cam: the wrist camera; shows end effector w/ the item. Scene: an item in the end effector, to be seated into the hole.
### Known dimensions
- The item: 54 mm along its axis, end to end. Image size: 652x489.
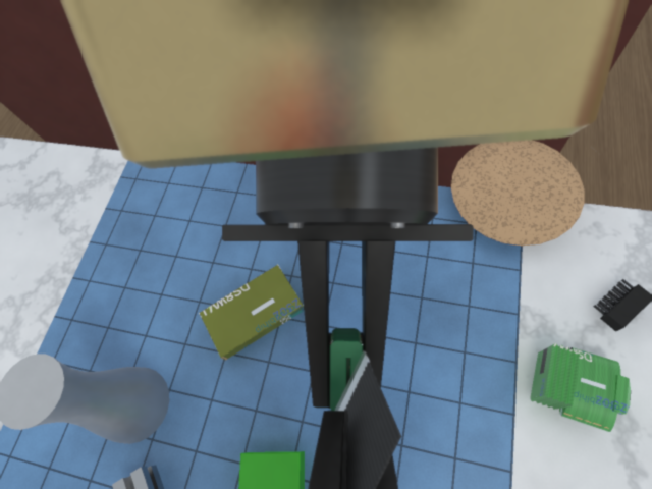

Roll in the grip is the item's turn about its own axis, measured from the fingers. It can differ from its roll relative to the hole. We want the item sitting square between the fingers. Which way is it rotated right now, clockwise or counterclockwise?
Right now it's rotated clockwise, by 25°.
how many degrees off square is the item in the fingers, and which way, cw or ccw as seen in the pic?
25° cw
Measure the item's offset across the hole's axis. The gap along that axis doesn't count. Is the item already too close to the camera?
Yes
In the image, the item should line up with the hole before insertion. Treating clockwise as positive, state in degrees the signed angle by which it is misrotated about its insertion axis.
+25°
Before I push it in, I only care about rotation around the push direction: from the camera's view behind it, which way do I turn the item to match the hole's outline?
Counterclockwise
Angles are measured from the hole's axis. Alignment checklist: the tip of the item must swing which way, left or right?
right
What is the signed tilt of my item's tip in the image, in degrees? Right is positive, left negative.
-5°
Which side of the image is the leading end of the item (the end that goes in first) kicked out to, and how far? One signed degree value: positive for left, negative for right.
5°
